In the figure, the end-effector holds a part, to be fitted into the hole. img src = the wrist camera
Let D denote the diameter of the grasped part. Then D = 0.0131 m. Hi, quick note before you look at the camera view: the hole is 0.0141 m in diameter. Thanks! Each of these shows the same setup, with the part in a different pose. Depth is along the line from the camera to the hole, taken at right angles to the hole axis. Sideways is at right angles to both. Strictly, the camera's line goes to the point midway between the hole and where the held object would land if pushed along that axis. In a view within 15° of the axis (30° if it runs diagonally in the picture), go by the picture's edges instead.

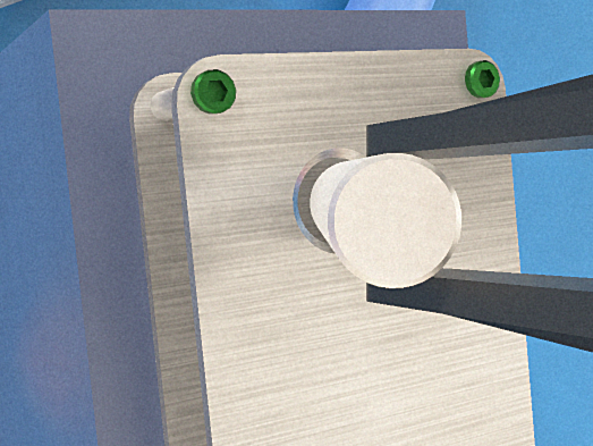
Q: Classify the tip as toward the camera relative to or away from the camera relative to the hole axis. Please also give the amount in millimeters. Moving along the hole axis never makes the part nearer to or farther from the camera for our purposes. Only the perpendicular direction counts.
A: 0.0 mm

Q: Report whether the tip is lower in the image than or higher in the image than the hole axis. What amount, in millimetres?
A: Lower, 0.3 mm
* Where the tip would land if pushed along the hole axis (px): (340, 202)
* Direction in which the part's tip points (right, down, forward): [-0.12, -0.04, 0.99]

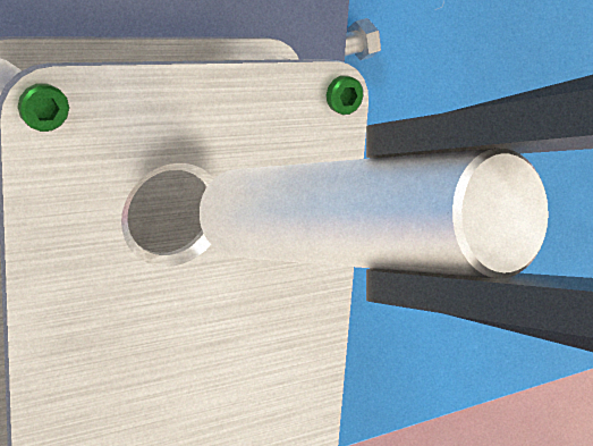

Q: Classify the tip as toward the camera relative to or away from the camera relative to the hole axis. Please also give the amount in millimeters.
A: Away, 1.8 mm

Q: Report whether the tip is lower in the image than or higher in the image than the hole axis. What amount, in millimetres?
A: Higher, 5.9 mm
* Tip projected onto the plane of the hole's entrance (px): (205, 191)
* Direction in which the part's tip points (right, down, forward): [-0.60, 0.00, 0.80]

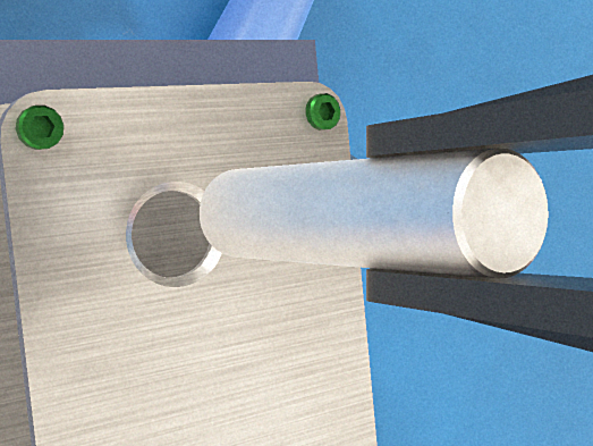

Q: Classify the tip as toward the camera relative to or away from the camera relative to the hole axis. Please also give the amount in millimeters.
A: Away, 2.5 mm

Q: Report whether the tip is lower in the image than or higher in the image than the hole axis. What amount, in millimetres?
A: Higher, 3.4 mm
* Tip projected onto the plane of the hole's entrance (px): (192, 213)
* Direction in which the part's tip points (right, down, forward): [-0.60, 0.00, 0.80]

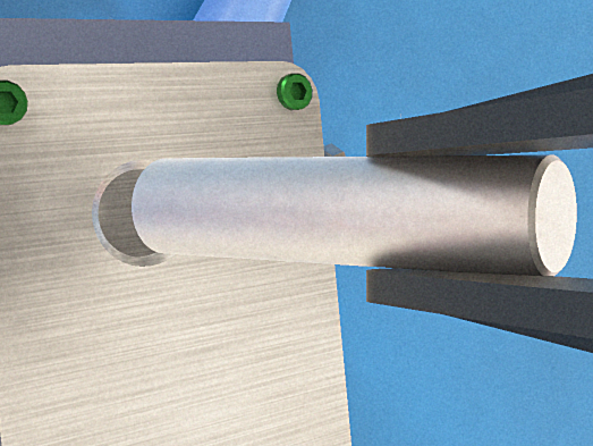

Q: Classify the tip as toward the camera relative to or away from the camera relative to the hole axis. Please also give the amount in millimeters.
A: Toward, 5.7 mm

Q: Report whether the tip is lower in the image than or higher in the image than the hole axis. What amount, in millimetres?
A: Higher, 1.1 mm
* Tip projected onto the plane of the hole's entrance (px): (109, 206)
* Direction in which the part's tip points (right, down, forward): [-0.86, -0.02, 0.52]

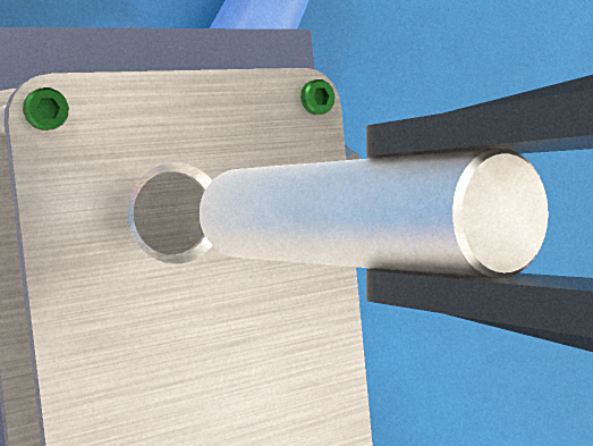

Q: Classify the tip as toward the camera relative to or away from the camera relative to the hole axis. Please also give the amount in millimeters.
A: 0.0 mm

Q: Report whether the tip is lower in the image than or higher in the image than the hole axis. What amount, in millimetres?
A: 0.0 mm
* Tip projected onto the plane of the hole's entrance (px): (177, 213)
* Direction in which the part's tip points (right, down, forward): [-0.60, 0.00, 0.80]

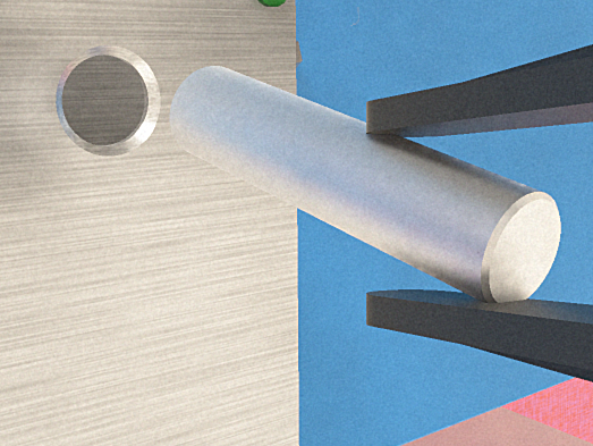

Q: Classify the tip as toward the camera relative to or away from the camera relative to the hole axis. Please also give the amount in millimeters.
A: Away, 5.3 mm
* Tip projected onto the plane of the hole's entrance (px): (142, 101)
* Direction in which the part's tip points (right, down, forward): [-0.71, -0.33, 0.63]

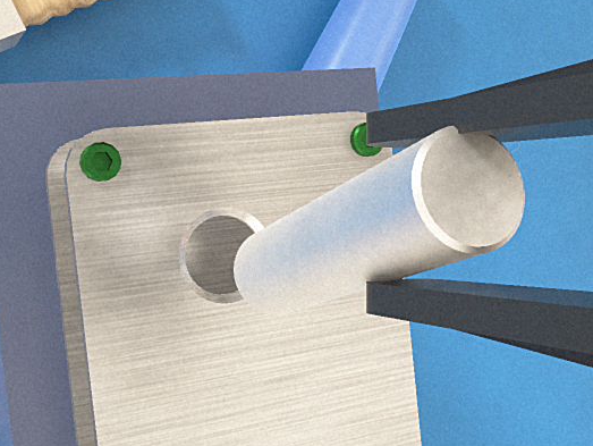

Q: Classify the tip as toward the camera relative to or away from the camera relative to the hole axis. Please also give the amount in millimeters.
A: Toward, 0.5 mm

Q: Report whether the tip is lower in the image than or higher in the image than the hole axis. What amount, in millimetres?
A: Lower, 1.6 mm
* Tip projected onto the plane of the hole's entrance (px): (222, 263)
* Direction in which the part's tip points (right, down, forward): [-0.45, 0.20, 0.87]

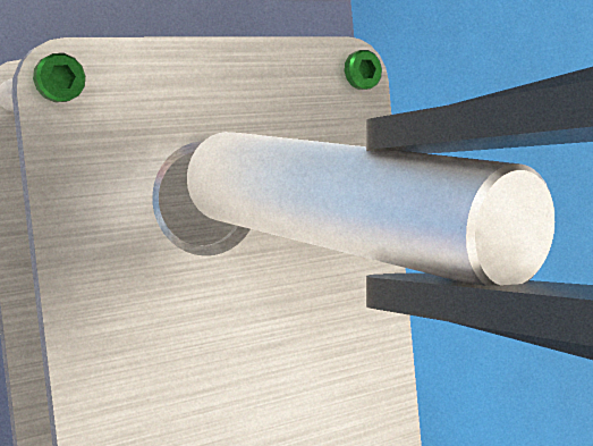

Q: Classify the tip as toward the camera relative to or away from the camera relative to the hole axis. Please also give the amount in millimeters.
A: Away, 1.9 mm

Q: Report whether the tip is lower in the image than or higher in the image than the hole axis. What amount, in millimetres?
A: Higher, 3.1 mm
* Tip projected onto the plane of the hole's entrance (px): (218, 176)
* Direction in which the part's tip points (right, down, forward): [-0.65, -0.12, 0.75]
